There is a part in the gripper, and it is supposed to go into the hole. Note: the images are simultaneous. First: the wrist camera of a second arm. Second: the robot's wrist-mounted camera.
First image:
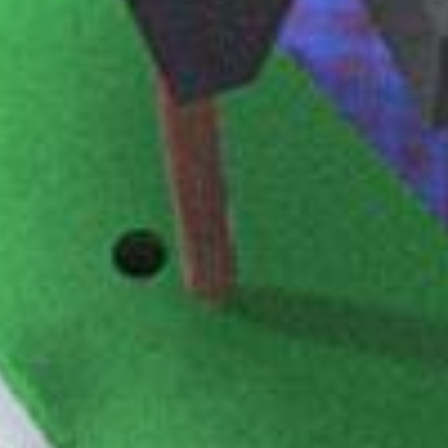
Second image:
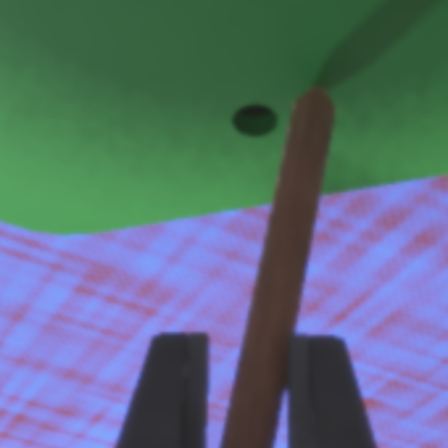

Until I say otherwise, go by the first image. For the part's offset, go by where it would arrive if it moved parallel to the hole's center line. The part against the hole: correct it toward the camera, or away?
away

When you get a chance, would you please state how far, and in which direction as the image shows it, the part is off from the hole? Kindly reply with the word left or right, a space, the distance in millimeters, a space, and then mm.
right 6 mm

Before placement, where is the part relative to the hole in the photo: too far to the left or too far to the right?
It's too far to the right.

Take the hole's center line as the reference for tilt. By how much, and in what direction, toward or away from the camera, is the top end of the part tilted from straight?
9.9° away from the camera
